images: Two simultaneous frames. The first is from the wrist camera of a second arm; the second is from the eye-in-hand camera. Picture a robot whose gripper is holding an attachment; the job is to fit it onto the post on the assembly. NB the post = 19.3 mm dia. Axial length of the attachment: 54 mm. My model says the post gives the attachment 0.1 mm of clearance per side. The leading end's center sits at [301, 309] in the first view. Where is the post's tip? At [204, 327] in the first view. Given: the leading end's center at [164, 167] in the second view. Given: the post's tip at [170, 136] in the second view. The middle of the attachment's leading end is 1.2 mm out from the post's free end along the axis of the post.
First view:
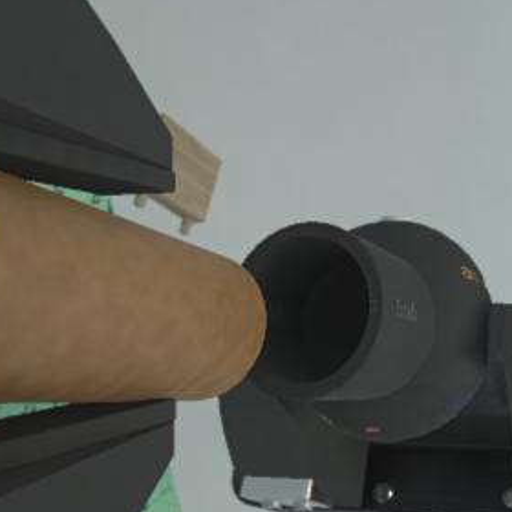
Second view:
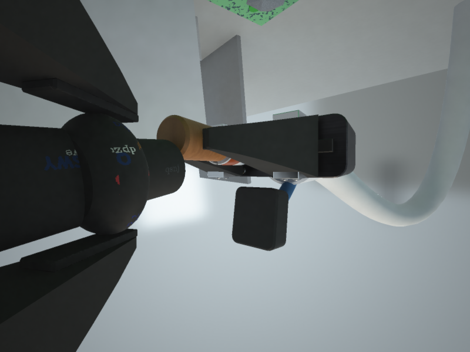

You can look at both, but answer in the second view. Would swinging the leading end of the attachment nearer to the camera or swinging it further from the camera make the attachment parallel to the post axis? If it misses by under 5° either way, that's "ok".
ok

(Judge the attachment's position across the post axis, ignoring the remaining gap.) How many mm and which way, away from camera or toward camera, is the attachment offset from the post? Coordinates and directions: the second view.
1 mm away from the camera.

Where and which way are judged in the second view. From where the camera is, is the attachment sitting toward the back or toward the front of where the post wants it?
back

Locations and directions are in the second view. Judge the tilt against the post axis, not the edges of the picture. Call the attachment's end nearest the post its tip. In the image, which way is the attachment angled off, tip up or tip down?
Tip up

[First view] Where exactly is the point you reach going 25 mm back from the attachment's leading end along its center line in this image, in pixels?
[382, 327]

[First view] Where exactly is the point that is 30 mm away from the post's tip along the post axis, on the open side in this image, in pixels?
[307, 345]

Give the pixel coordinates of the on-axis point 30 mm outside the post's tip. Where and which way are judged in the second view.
[94, 123]

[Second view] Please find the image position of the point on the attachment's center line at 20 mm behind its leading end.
[119, 172]

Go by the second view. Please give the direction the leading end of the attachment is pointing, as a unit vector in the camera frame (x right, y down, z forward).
[0.45, -0.14, 0.88]

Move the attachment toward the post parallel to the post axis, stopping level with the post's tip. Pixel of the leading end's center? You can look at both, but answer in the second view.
[166, 167]

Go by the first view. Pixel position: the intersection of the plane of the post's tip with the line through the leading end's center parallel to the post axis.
[296, 307]

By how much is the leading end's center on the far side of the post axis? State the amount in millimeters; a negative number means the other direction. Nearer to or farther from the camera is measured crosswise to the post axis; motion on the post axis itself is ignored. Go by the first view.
-12
